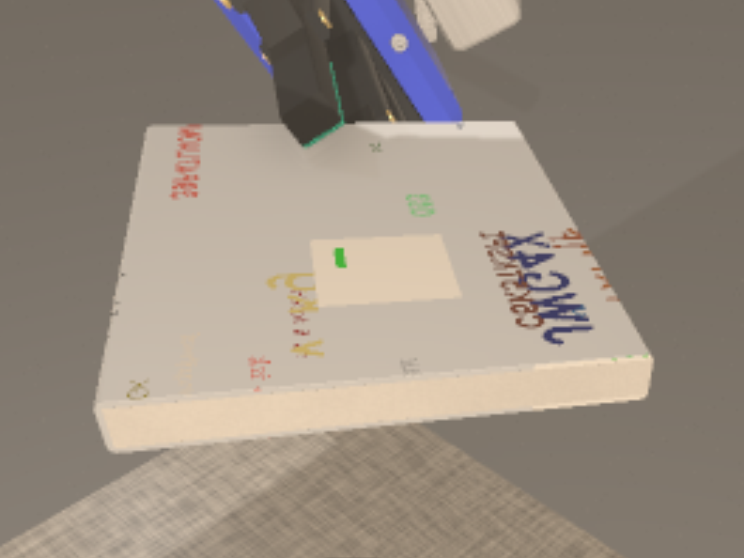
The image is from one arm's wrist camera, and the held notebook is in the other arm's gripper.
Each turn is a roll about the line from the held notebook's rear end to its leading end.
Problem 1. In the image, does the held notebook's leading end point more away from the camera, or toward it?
Toward
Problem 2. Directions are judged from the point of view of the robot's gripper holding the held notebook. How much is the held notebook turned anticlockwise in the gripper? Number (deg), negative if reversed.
31
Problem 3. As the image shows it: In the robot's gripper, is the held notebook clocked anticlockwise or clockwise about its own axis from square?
Clockwise
